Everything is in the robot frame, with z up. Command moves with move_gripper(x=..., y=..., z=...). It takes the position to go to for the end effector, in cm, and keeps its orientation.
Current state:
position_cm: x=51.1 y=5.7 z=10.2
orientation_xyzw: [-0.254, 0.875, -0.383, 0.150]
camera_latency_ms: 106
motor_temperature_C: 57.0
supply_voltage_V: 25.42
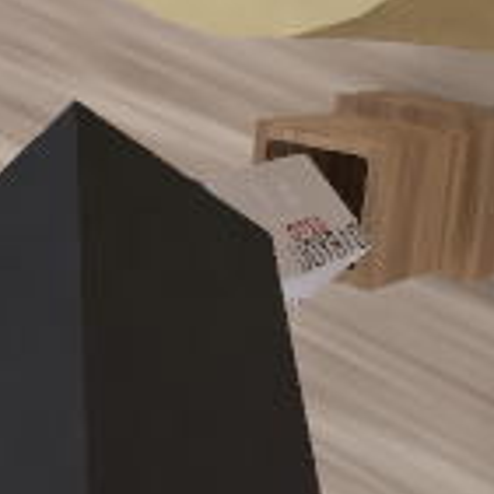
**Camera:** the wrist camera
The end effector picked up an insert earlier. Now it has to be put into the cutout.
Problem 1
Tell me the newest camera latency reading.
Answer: 106 ms
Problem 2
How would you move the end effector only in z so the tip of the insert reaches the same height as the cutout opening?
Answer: move_gripper(x=51.1, y=5.7, z=9.6)
